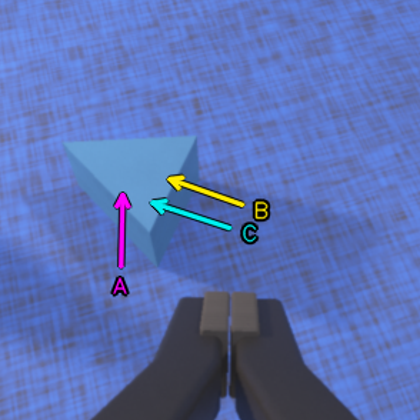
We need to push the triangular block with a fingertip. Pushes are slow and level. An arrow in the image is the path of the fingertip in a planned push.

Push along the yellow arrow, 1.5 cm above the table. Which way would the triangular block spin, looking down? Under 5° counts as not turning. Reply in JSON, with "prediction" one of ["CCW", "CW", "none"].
{"prediction": "CCW"}
